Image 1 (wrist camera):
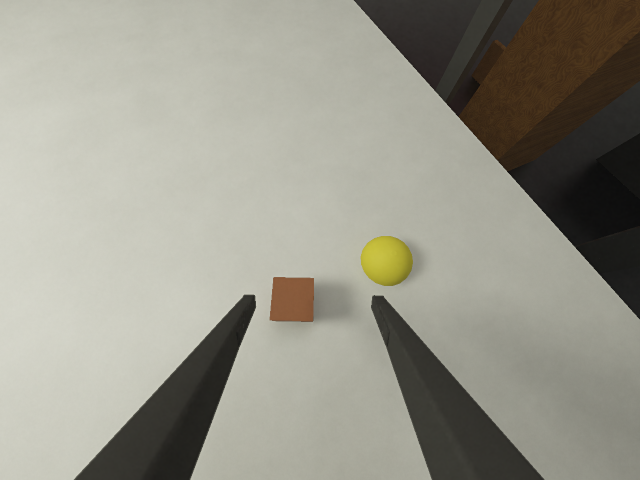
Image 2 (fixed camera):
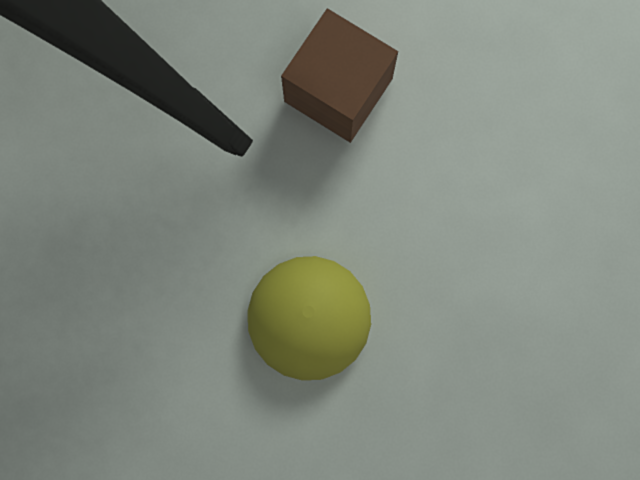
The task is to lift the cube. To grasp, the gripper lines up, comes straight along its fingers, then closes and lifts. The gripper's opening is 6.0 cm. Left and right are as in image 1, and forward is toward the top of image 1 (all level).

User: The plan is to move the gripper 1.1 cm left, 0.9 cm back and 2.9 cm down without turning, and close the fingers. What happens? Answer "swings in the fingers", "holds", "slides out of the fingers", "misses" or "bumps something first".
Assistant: misses
